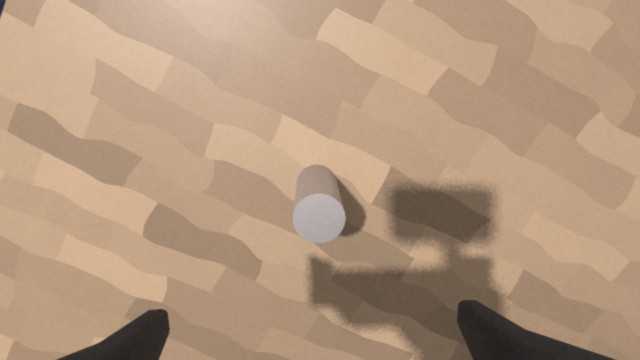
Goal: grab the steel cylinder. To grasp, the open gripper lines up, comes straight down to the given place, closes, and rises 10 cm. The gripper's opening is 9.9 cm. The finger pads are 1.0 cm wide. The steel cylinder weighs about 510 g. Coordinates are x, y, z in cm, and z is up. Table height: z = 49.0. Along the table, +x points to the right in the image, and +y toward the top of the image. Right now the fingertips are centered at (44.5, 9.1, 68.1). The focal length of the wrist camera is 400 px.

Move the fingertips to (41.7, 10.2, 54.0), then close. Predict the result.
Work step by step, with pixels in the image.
Open fingertips: (196, 183) and (343, 179)
Their height above the table: 5.0 cm
Way in: clear.
The fingers overlap it by 3.1 cm from their tips.
They only catch its edge, so the first finger pushes it aside.
Answer: A finger catches its edge, and pushes it aside.
